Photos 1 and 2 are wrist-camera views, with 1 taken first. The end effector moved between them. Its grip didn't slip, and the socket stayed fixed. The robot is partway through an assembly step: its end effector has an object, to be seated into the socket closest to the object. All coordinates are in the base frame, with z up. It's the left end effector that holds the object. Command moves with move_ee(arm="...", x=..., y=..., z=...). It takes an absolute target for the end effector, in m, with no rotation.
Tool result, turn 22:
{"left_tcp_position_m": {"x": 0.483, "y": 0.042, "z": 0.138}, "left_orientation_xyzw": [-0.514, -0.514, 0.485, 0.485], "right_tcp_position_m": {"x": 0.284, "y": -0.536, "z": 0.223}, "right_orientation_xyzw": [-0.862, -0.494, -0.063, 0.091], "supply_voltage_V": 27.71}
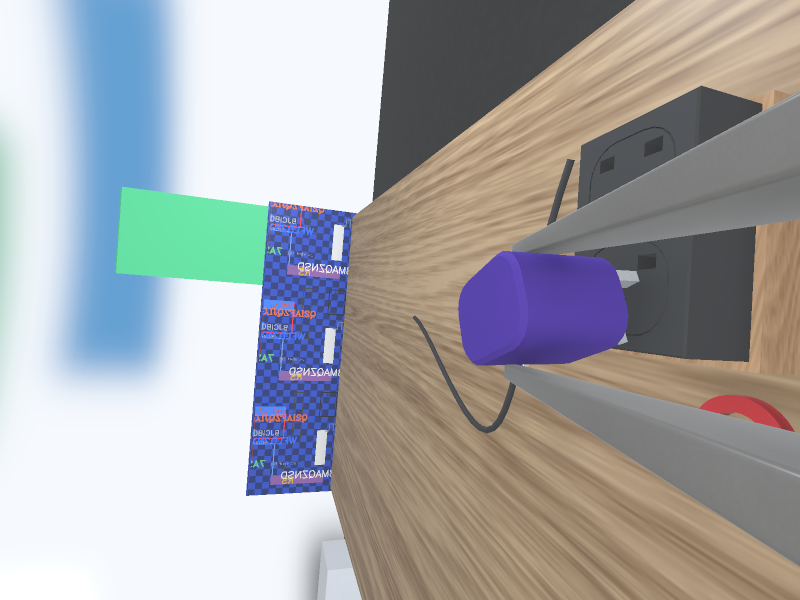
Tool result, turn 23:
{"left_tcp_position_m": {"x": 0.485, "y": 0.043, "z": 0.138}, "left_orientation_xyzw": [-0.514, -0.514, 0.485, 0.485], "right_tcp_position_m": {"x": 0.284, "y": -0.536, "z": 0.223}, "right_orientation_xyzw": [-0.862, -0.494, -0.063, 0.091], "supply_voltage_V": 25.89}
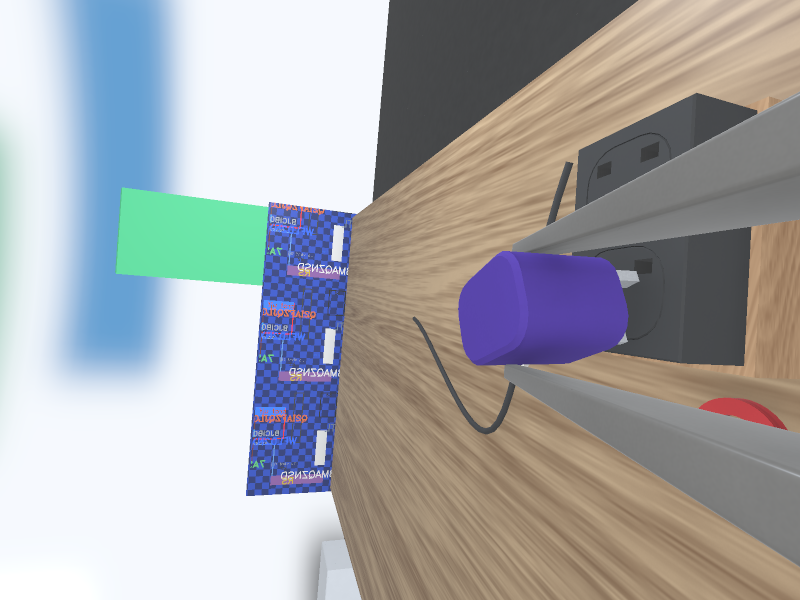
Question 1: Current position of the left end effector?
{"x": 0.485, "y": 0.043, "z": 0.138}
